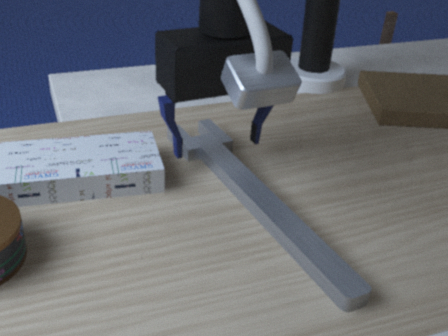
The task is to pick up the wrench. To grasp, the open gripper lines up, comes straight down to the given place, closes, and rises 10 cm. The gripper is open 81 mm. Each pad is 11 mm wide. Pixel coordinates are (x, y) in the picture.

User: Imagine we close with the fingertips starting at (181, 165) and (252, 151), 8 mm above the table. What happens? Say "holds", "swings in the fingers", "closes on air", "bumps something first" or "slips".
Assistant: swings in the fingers
